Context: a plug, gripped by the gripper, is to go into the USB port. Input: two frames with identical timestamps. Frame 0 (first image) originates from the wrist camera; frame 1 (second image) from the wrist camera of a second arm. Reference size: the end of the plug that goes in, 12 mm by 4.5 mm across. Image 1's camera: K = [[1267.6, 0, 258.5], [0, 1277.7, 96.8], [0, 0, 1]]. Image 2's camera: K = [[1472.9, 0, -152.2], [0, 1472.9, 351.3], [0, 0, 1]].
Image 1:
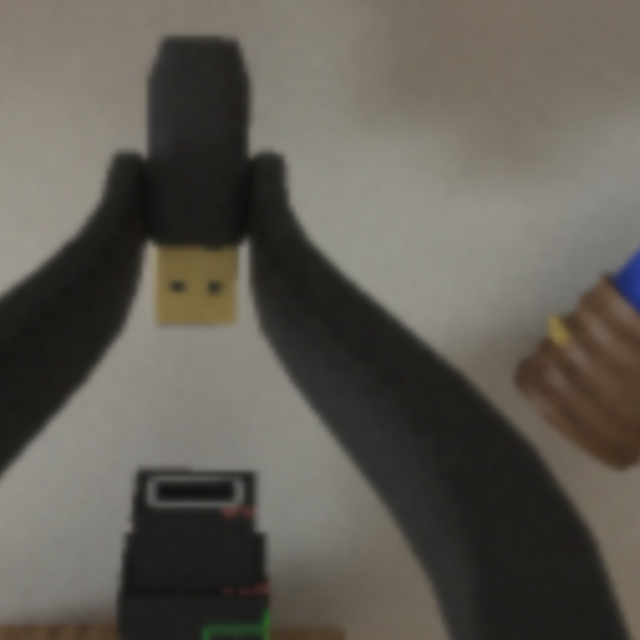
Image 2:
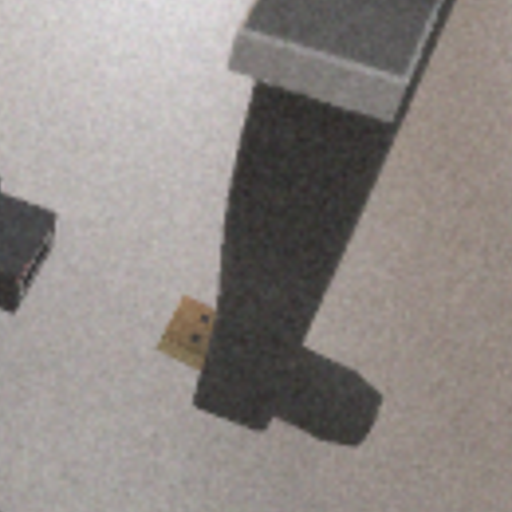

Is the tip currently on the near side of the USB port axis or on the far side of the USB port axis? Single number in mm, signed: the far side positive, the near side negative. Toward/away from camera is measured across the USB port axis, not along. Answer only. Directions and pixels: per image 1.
2.0

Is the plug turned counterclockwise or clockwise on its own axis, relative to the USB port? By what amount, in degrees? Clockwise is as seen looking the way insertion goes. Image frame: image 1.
0°

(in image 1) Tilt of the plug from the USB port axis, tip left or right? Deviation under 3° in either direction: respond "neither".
neither

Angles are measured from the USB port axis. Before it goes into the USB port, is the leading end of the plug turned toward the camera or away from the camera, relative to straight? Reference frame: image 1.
toward

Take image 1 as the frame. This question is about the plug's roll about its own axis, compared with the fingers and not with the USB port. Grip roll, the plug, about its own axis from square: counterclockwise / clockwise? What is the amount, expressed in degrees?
0°
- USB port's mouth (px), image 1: [194, 491]
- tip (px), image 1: [195, 319]
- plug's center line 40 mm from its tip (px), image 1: [199, 48]
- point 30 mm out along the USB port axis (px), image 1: [195, 314]
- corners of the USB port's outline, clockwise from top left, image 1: [155, 481], [235, 482], [235, 501], [153, 501]
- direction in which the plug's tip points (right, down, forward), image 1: [-0.02, 0.99, 0.16]
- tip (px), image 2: [169, 321]
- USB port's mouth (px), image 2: [35, 263]
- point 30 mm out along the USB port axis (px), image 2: [181, 318]
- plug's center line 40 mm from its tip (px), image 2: [363, 418]
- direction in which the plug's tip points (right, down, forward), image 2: [-0.87, -0.46, 0.16]
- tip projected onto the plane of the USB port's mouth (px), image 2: [34, 270]
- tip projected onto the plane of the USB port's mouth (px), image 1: [195, 483]

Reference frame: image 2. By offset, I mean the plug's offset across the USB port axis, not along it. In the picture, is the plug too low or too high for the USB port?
It's too low in the picture.

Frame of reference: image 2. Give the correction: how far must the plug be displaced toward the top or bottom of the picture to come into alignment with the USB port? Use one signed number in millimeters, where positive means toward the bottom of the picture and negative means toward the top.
-1.3 mm
